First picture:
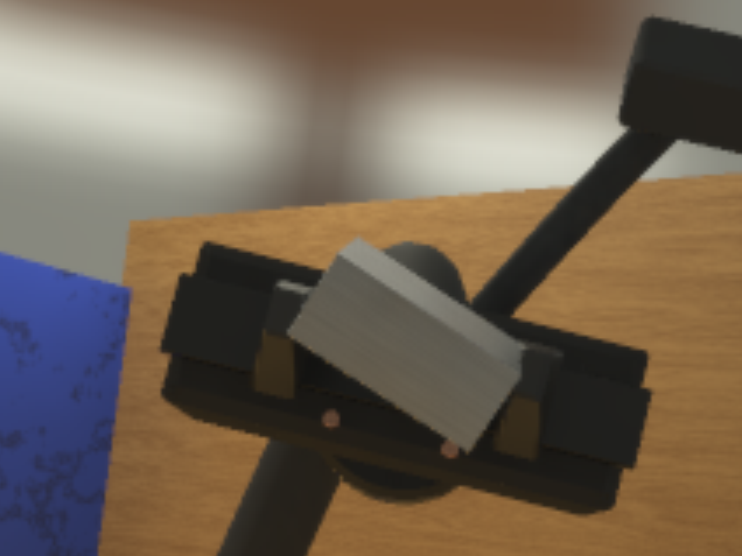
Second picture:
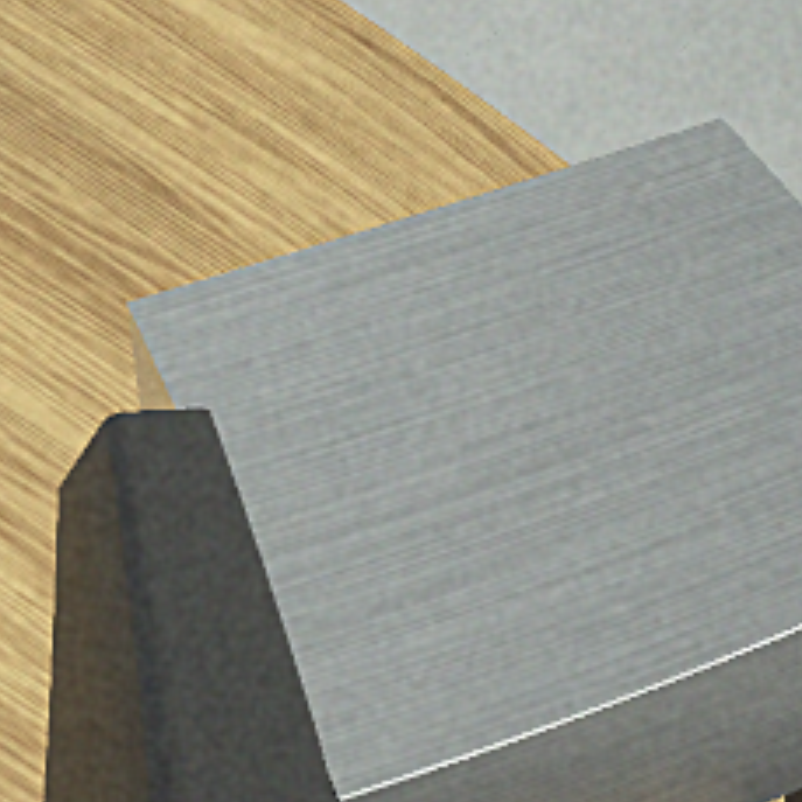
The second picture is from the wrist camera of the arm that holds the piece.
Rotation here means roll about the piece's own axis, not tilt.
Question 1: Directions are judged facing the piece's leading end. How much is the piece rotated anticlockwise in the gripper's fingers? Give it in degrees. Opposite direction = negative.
-20

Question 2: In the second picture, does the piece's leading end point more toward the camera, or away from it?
away

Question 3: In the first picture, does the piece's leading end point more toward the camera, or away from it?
toward
